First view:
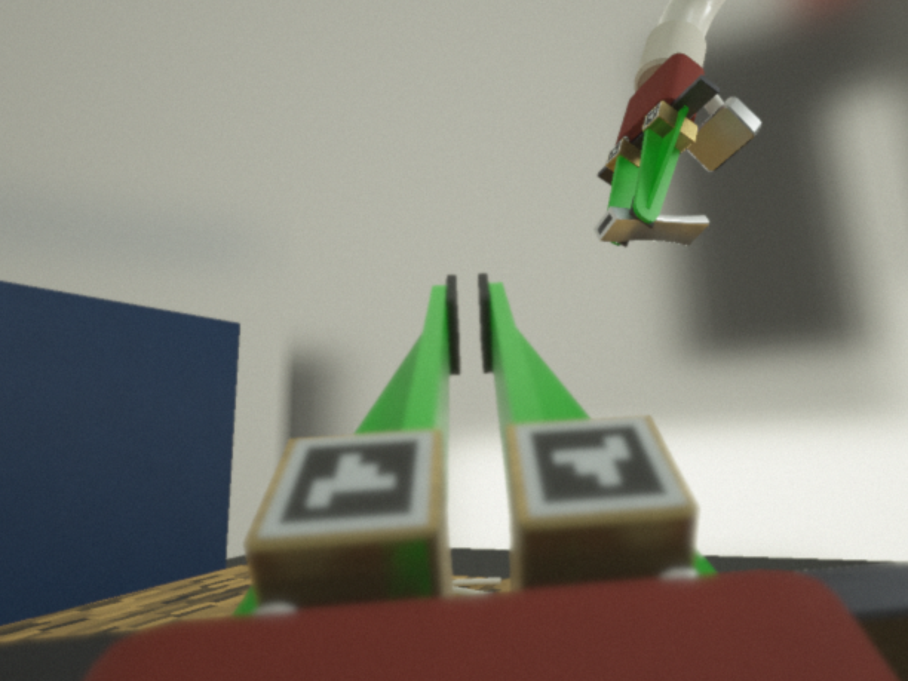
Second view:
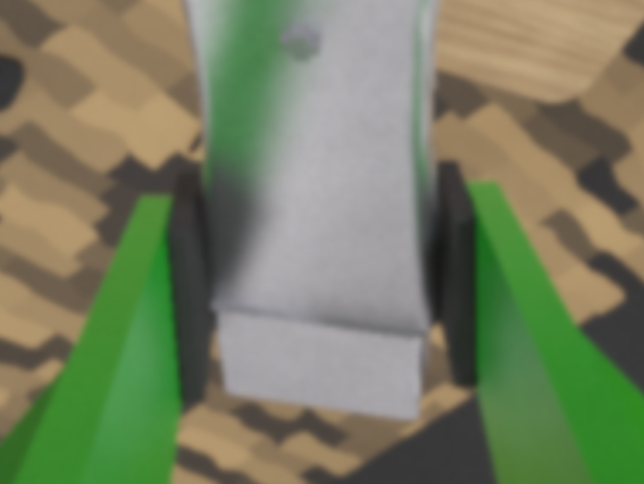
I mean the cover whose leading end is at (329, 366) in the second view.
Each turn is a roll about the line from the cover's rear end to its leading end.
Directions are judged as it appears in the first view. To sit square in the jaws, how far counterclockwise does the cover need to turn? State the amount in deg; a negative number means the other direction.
-13

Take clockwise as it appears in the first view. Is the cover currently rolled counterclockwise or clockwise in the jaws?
counterclockwise
